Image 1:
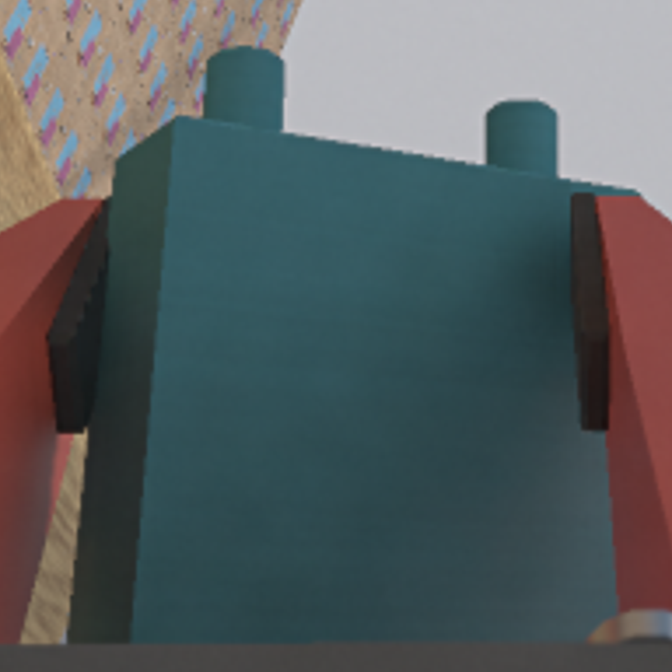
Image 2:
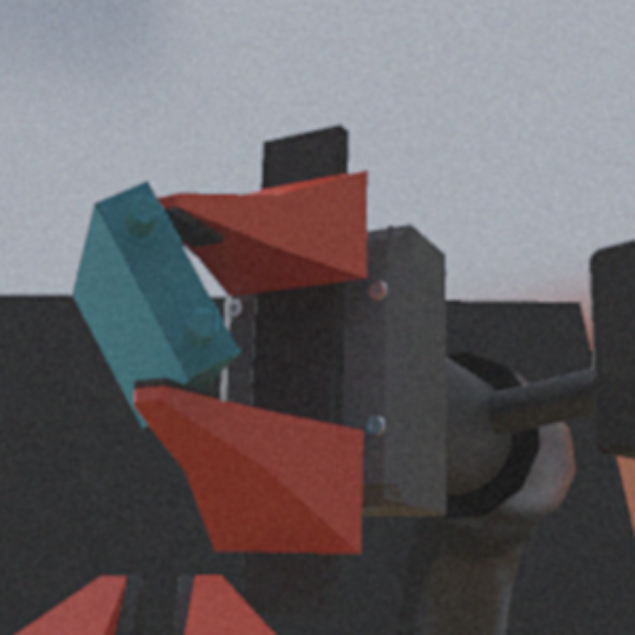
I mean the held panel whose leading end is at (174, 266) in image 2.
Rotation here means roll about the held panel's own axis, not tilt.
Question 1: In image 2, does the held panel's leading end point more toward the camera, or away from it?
toward
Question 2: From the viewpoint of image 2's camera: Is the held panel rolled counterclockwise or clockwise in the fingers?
counterclockwise
